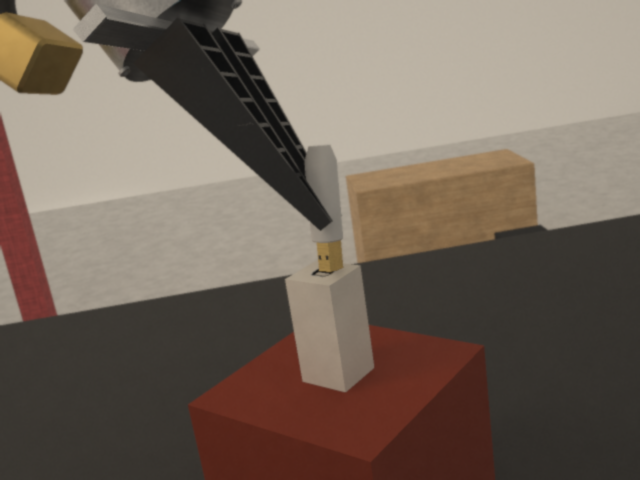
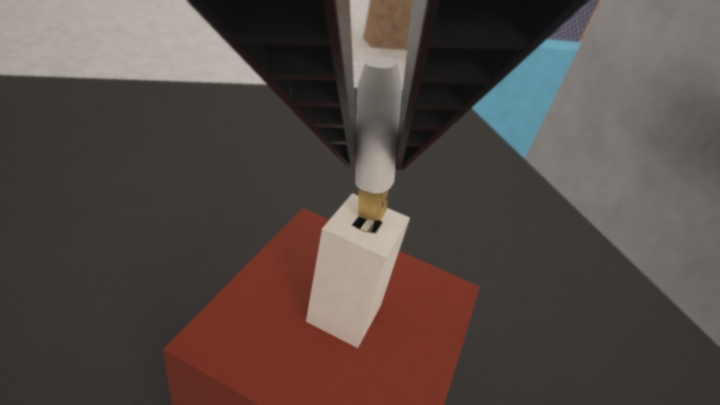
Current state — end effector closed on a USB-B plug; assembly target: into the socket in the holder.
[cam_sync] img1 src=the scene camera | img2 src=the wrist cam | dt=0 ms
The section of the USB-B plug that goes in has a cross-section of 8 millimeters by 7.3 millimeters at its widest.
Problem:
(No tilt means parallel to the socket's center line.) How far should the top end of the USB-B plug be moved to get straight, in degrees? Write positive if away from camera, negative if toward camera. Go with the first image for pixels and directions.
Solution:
-8°

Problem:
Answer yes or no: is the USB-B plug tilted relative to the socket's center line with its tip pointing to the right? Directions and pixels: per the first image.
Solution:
no

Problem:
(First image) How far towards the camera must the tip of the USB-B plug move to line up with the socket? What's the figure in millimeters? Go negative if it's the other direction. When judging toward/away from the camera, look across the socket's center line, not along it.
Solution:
-2.3

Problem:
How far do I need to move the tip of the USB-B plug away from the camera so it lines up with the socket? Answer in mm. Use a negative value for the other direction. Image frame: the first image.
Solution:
2.3
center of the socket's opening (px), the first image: [322, 272]
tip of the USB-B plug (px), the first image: [330, 269]
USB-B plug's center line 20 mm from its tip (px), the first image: [325, 220]
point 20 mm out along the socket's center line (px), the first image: [315, 225]
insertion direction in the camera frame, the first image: [0.14, 0.94, 0.31]
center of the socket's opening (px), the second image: [367, 222]
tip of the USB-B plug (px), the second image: [373, 213]
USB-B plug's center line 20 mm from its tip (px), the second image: [375, 160]
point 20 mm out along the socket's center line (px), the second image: [380, 172]
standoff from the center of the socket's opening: 1.5 mm
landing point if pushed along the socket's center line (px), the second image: [372, 216]
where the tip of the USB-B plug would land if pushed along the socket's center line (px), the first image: [330, 273]

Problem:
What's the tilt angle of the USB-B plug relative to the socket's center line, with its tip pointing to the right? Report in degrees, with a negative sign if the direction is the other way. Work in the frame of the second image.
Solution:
9

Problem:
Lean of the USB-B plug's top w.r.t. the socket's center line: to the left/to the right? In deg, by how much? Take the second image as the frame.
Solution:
9° left
